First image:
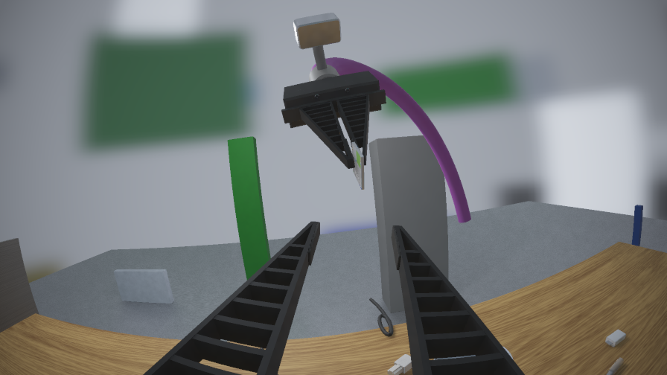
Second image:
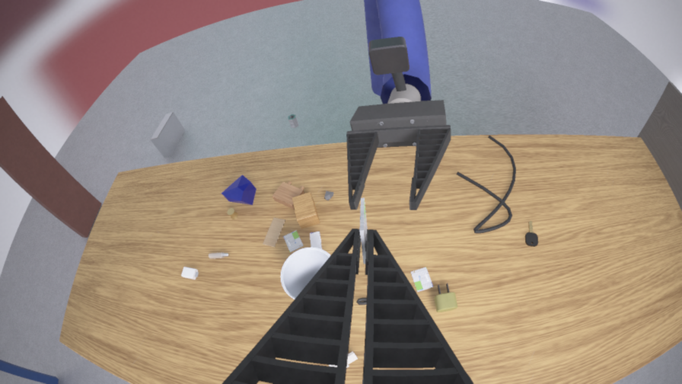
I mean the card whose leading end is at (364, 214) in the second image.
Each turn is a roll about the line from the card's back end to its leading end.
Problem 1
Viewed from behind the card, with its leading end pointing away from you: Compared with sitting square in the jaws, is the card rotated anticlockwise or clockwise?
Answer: anticlockwise

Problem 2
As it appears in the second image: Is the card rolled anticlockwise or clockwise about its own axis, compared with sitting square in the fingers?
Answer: anticlockwise
